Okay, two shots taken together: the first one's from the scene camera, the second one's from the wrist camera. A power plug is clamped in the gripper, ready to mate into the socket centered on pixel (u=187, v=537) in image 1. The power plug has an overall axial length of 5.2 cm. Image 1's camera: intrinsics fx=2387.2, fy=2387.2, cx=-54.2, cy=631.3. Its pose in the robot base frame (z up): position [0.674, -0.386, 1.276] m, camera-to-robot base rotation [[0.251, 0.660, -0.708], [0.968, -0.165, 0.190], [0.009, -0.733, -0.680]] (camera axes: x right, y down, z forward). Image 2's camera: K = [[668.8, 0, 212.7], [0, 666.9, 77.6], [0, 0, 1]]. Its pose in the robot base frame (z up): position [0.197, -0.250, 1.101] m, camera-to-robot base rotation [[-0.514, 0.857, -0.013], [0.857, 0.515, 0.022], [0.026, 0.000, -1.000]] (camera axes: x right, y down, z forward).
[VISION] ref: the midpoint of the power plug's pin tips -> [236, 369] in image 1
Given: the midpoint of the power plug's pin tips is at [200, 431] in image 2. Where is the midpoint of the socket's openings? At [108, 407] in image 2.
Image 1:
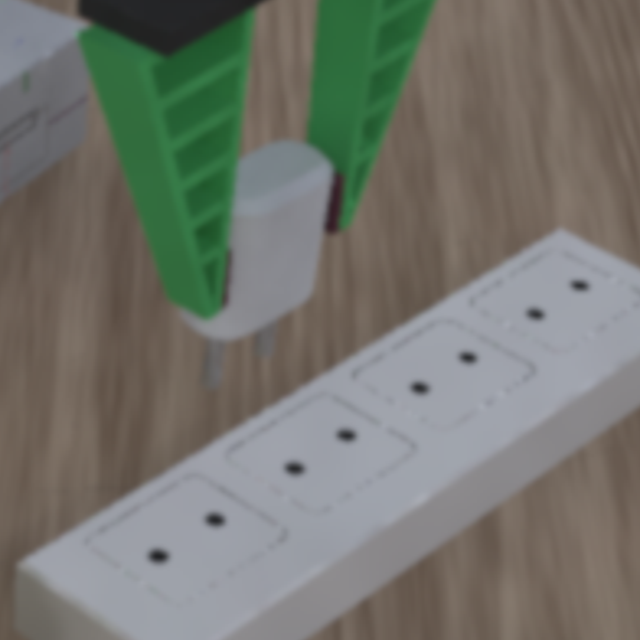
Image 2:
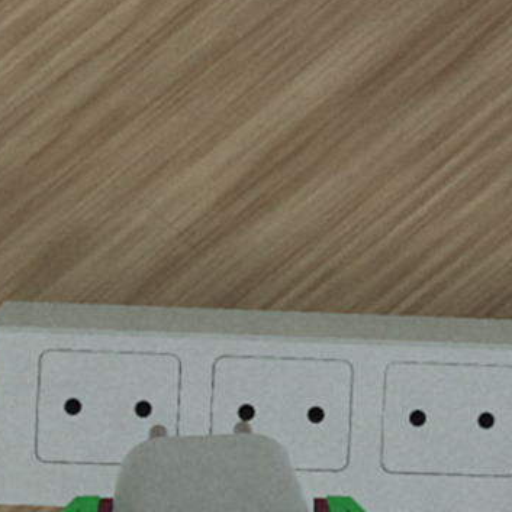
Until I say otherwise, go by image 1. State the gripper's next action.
Tilt the power plug's tail end 2° to the near side, pivoting on its leading end. Twist it 3° clockwise, as seen from its tail end. Move the power plug 7.0 mm left and 25.5 mm to the near side. Then guide it straight in.
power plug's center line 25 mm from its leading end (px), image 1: [250, 276]
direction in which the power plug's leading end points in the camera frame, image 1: [-0.05, 0.76, 0.65]
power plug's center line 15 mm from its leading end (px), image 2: [204, 469]
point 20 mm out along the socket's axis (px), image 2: [97, 448]
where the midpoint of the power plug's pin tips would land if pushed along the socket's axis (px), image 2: [199, 372]
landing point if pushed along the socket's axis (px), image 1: [224, 471]
